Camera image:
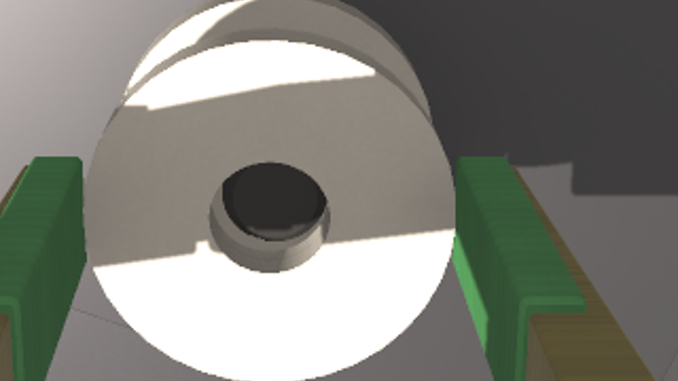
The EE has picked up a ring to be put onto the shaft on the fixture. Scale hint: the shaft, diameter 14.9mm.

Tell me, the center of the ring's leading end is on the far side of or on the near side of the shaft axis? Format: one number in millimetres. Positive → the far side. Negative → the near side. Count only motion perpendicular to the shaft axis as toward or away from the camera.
-0.3
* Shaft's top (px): (275,199)
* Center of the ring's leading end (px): (269,198)
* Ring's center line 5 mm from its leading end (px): (269,216)
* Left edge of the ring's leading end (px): (91,199)
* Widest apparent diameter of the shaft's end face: 85 px
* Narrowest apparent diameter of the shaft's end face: 77 px
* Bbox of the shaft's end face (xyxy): [232, 159, 317, 237]
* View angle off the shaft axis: 29°
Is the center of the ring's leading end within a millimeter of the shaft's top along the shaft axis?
Yes
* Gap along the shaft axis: 0.3 mm
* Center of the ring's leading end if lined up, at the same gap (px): (275,199)
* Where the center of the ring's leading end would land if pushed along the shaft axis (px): (269,197)
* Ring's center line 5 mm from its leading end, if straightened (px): (269,217)
